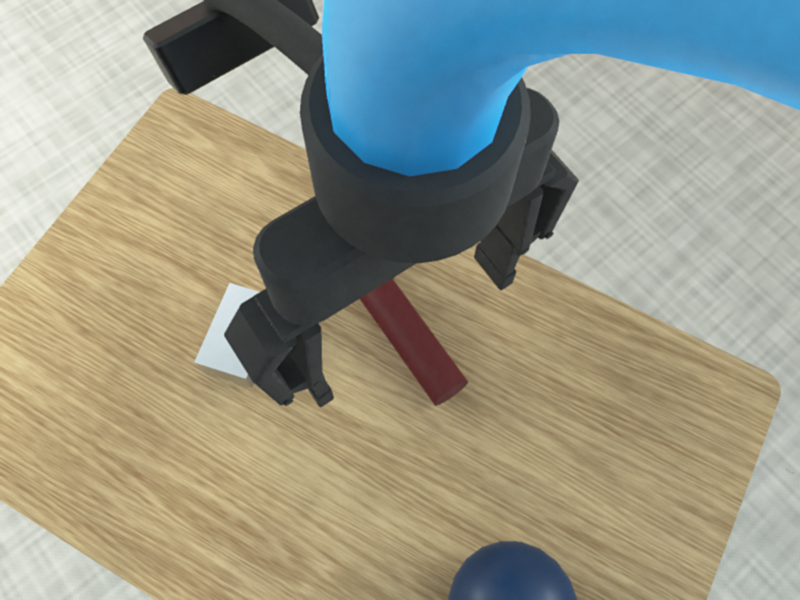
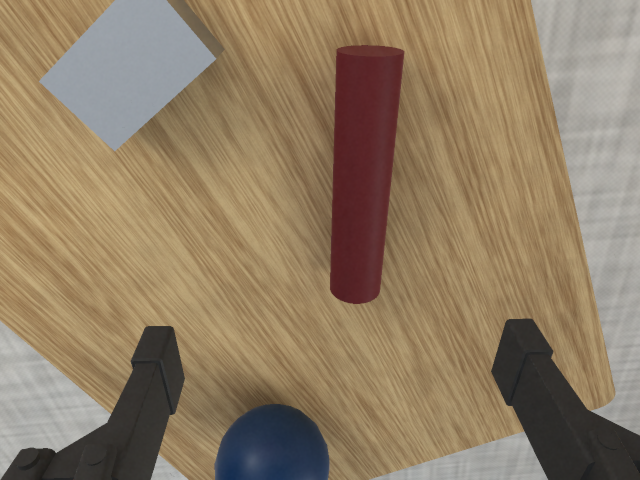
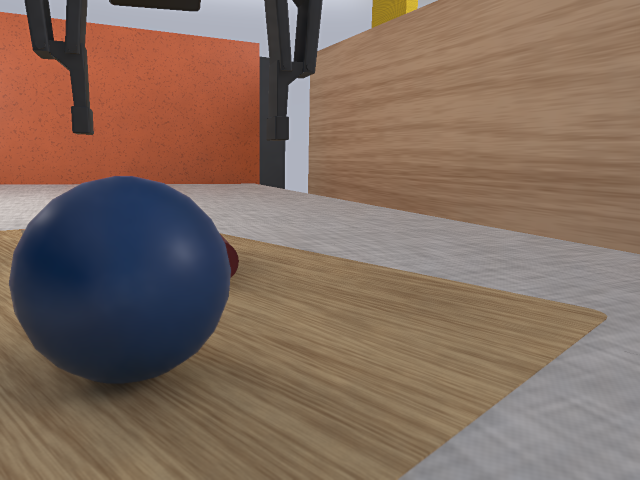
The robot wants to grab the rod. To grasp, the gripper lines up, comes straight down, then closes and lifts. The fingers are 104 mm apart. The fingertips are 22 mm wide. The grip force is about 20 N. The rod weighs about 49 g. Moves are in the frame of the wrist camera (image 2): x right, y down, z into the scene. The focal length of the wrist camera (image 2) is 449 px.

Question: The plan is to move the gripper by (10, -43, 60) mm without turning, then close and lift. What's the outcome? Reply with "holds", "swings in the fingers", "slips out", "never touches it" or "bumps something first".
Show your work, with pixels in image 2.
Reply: Open fingertips: (242, 225) and (467, 222)
Their height above the table: 11 mm
Way in: clear.
The fingers overlap it by 15 mm from their tips.
Width at the pads: 24 mm
Once gripped, the pads press on it head-on.
Weight: about 49 g
Center of mass: (361, 186), 20 mm horizontally from the middle of where it's gripped
The pads can hold that.
Answer: holds

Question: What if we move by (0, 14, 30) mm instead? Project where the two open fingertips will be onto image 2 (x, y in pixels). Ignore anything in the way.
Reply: (204, 369) and (467, 363)

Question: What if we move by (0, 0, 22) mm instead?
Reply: (198, 338) and (474, 332)

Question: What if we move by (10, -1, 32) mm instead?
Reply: (229, 330) and (489, 325)

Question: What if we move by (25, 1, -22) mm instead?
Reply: (245, 378) and (615, 369)
